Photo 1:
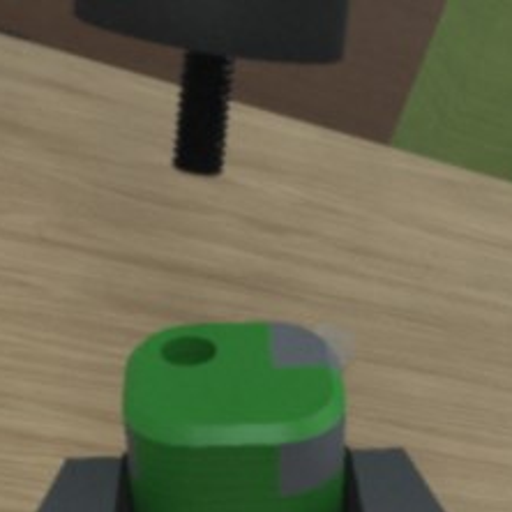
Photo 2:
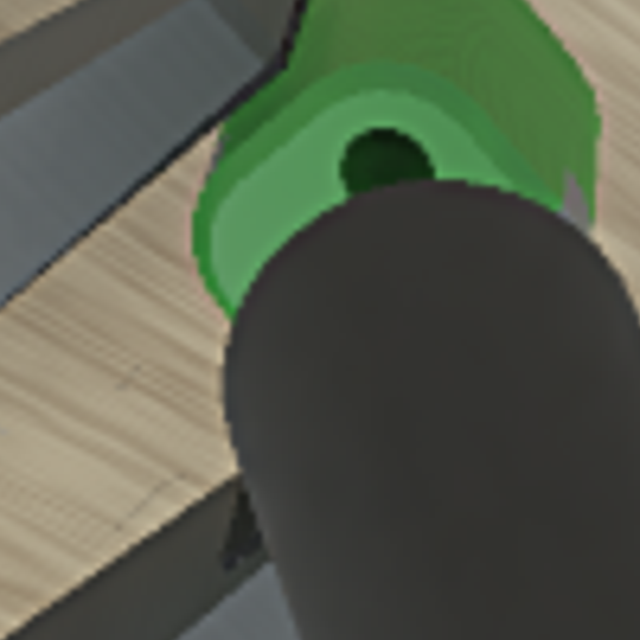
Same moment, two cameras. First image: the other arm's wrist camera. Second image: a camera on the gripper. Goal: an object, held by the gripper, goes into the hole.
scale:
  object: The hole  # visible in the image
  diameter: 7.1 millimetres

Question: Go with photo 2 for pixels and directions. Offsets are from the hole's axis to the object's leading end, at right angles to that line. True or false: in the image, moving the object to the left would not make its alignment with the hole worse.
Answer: True

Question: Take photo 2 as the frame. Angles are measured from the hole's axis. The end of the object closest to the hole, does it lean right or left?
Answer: It leans left.

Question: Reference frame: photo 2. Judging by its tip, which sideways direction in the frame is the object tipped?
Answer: Left
